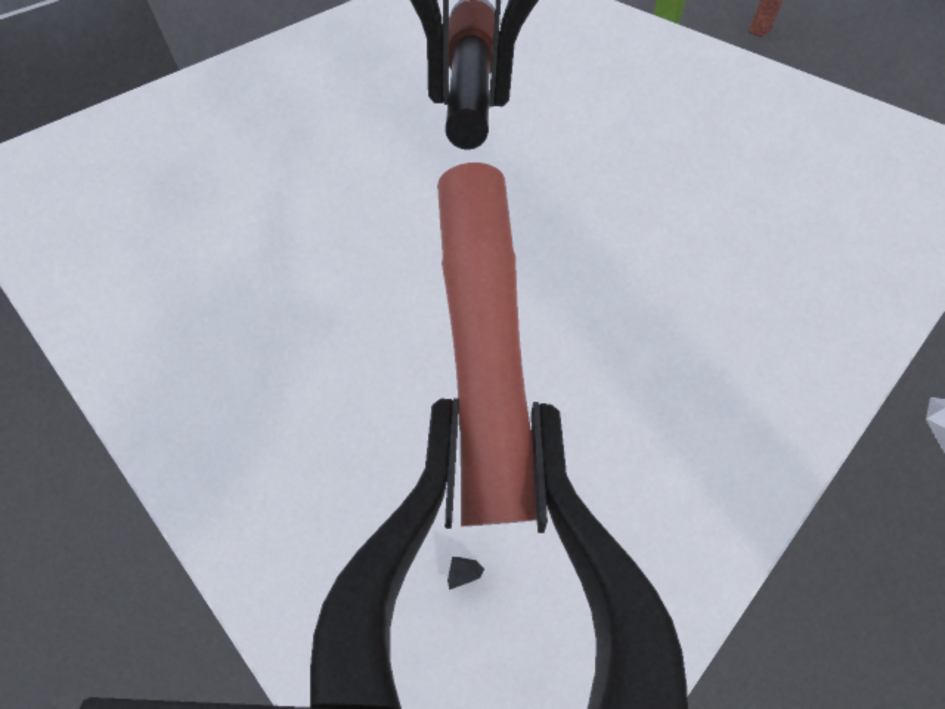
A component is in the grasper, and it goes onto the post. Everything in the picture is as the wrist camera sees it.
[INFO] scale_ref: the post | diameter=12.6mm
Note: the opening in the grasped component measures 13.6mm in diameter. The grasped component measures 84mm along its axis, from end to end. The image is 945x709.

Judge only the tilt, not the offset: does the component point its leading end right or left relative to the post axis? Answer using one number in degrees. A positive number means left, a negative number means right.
7
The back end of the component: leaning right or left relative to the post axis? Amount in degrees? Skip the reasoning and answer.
Right, 7°
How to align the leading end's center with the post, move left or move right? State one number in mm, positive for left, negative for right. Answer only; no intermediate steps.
2.0
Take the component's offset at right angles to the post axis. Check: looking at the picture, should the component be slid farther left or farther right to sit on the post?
Farther left
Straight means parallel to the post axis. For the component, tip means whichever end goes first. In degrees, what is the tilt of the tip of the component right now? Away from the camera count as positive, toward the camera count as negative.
-19°
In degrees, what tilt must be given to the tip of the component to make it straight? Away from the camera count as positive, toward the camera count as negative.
+19°
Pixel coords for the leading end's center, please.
[471, 183]
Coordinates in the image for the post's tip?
[466, 129]
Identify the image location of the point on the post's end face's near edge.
[467, 108]
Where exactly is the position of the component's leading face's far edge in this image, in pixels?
[468, 203]
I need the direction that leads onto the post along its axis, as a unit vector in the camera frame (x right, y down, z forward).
[0.03, -0.78, 0.62]
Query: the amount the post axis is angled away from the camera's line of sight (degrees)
29°
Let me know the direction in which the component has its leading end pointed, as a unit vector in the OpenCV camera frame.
[-0.08, -0.94, 0.32]
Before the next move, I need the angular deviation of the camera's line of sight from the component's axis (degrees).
54°
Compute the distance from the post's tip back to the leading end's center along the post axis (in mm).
26.1 mm
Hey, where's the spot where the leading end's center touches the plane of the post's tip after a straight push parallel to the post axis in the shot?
[473, 130]
